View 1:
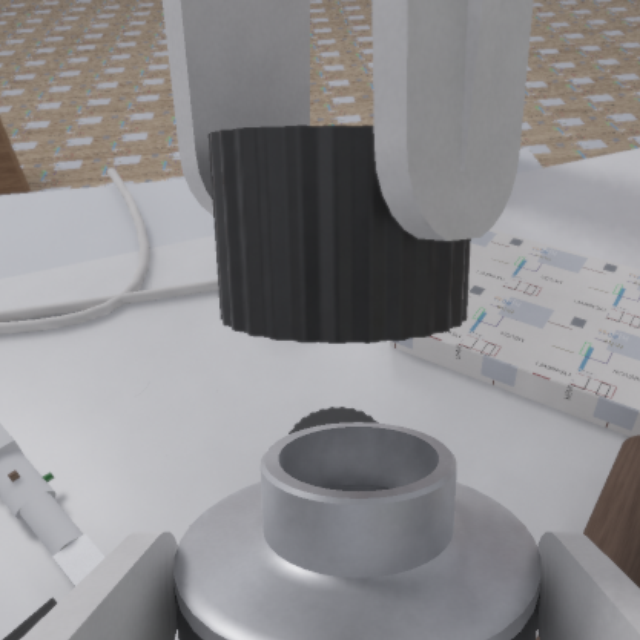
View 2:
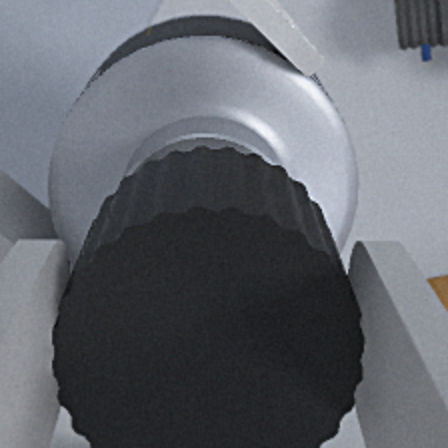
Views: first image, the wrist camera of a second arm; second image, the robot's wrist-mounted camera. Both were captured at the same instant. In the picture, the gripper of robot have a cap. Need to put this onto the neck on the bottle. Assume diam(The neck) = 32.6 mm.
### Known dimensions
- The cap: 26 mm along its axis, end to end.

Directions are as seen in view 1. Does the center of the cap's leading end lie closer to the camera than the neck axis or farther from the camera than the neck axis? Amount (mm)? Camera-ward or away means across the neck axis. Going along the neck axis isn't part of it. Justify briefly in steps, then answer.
View 1: leading end at (344, 314), neck at (358, 455)
View 2: leading end at (210, 266), neck at (204, 220)
Let g be the gap along the axis, d the offset away from view 1's camera, and s the offset to the right in view 1
s ≈ -2.3 mm
In view 1 it looks 21.7 mm out along the axis: 0.92 g + 0.4 d = 21.7
In view 2 it looks 0.9 mm across the axis (right is positive): 0.71 d - 0.7 s = 0.9
Solving: g = 24.0 mm, d = -1.0 mm
Final answer: closer, 1.0 mm
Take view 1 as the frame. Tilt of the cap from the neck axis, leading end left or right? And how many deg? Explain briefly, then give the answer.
Leading end at (344, 314)
20 mm back along its center line: (343, 179)
If it were straight, that would be at (344, 179)
The difference has a component of 1.1 px left
At about 6.83 px/mm, that's 1.1 / 6.83 = 0.2 mm
Its back end leans asin(0.2 / 20) = 1° that way, so its leading end points right
Final answer: right, 1°
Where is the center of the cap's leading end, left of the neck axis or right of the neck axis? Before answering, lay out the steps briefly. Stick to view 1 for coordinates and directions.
Leading end at (344, 314), neck at (358, 455)
Gap along the axis ≈ 24.1 mm
Pushed straight on, it lands at (345, 457)
Its miss has a component of 13.9 px left
Scale that way ≈ 6.02 px/mm
Offset = 13.9 / 6.02 = 2.3 mm
Final answer: left
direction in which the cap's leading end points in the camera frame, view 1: [0.00, 0.96, 0.29]
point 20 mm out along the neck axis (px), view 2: (204, 269)
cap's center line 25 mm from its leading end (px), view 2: (209, 352)
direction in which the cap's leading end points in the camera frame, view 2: [-0.04, -0.17, 0.98]
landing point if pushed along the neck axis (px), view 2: (209, 208)
